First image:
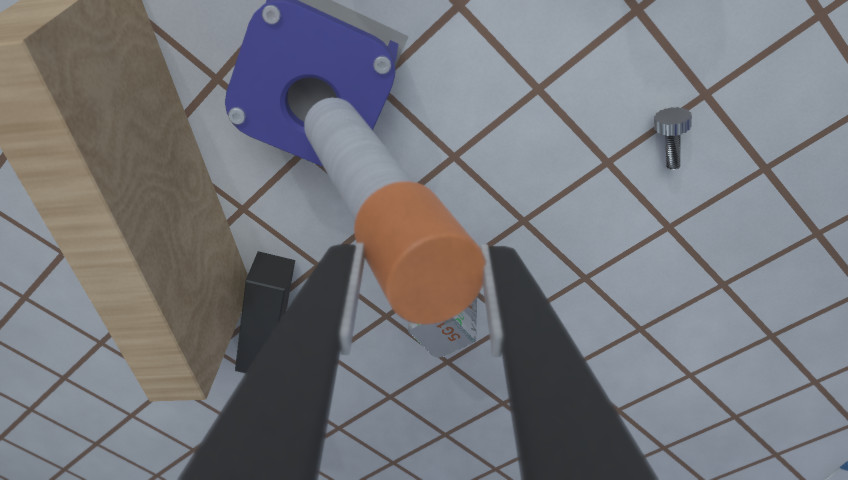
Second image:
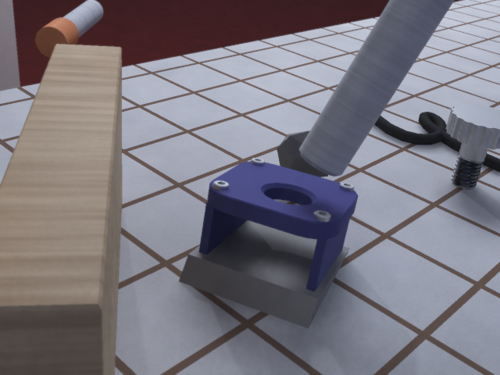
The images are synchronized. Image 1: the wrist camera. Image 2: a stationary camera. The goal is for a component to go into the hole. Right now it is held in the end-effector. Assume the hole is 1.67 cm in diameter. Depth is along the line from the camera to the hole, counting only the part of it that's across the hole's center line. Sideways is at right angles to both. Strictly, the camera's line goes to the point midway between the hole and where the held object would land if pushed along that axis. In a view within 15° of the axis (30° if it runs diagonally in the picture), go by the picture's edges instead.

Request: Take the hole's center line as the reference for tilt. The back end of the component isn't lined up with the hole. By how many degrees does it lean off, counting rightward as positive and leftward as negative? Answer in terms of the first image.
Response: +18.1°
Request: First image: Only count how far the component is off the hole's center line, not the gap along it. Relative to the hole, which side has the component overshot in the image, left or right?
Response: Right
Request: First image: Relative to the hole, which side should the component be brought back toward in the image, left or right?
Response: Left
